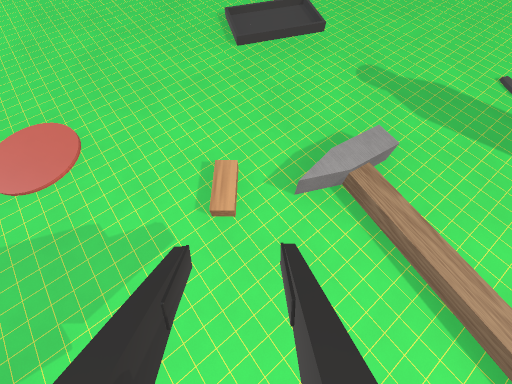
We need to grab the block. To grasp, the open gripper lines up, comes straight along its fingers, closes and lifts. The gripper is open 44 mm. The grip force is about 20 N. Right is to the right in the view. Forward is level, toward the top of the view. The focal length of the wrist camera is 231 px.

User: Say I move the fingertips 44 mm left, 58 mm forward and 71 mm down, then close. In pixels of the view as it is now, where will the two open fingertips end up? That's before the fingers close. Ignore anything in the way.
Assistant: (170, 206) and (220, 205)

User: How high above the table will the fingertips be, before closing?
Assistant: 6 mm

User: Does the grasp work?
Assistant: No.
